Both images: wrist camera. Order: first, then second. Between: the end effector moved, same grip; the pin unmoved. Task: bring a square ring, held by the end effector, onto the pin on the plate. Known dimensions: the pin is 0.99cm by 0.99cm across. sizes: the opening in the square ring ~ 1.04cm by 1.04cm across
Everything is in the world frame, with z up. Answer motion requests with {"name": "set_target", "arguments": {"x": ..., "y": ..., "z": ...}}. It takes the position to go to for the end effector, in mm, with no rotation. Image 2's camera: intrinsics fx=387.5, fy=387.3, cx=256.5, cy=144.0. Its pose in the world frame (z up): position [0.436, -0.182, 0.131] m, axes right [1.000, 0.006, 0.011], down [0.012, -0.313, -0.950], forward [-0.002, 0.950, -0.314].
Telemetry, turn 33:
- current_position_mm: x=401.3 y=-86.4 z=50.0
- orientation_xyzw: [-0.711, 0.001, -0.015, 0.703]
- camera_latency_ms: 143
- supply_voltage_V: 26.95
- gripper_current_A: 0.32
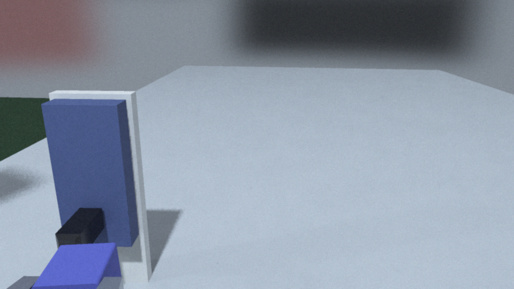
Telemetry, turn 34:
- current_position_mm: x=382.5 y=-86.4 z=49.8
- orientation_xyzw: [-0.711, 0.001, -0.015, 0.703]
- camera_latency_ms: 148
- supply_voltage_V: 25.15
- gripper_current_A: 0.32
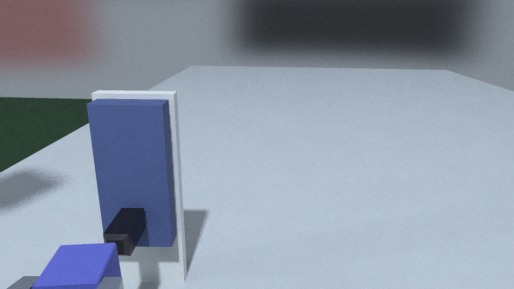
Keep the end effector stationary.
{"name": "set_target", "arguments": {"x": 382.5, "y": -86.4, "z": 49.8}}
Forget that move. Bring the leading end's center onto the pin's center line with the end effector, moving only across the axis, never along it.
{"name": "set_target", "arguments": {"x": 382.0, "y": -86.4, "z": 43.2}}
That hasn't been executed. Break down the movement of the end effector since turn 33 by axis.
x=-18.8 y=0.0 z=-0.2
